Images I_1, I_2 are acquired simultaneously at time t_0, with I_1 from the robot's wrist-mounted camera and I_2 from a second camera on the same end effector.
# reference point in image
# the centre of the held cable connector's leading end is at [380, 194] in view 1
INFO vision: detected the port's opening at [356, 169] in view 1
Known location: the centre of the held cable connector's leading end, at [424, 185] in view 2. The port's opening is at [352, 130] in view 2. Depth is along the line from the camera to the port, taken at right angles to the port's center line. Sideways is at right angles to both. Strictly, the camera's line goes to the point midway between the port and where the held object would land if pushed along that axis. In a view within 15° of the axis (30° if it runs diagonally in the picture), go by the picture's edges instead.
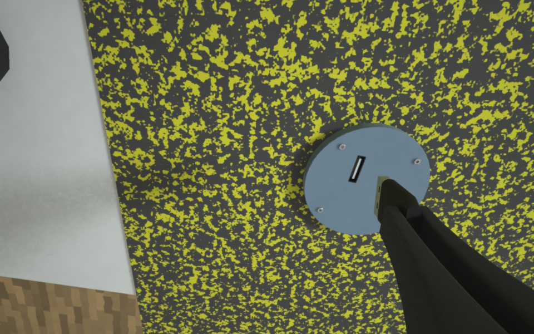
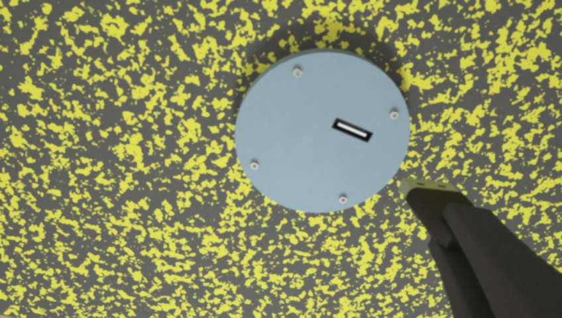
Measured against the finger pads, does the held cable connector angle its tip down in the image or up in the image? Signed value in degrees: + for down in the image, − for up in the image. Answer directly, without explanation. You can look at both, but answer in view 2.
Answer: -1
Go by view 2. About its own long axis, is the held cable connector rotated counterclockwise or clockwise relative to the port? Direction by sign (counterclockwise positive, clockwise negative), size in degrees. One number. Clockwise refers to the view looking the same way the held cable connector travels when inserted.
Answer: 12
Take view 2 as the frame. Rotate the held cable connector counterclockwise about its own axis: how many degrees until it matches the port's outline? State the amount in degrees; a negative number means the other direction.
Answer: -12
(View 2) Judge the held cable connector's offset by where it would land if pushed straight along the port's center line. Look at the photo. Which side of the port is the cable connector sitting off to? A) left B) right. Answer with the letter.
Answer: B
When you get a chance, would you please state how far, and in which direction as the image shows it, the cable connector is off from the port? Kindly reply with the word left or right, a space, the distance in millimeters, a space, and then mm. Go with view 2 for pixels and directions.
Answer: right 16.9 mm
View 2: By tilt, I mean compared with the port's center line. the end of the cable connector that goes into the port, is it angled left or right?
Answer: left
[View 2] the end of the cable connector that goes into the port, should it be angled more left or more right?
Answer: right
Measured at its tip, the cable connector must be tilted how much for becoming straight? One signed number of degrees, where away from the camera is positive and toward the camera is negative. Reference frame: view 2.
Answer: +7°
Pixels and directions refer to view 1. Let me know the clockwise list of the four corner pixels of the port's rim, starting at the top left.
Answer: [358, 155], [365, 157], [355, 182], [348, 181]
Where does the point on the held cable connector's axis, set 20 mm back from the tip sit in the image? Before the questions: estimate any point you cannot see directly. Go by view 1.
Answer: [396, 211]
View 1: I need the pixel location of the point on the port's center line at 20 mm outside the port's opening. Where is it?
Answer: [364, 182]
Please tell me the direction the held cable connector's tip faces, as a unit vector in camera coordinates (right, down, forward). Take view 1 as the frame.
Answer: [-0.02, -0.30, 0.95]
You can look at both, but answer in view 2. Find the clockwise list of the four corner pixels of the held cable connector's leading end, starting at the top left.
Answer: [402, 177], [450, 182], [445, 192], [397, 187]
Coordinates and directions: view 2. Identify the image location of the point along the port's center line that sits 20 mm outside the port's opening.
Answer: [359, 145]
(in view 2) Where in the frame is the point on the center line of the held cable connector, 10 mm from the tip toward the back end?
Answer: [436, 199]
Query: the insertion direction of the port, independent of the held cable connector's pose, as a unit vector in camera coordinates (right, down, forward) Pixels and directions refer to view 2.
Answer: [0.01, -0.45, 0.89]
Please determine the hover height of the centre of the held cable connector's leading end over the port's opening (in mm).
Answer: 63.2 mm
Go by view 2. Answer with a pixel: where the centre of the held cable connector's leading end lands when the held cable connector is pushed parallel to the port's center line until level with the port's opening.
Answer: [386, 125]
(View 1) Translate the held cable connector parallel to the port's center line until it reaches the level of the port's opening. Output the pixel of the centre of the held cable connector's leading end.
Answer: [351, 148]
